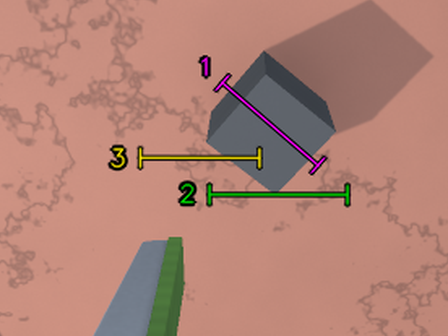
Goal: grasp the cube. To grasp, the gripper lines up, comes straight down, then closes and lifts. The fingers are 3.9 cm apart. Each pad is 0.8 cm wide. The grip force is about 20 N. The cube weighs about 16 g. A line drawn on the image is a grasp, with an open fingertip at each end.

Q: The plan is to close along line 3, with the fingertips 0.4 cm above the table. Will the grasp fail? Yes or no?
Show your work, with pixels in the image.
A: Open fingertips: (140, 157) and (259, 158)
Way in: a finger hits the cube at (266, 188).
Answer: Yes
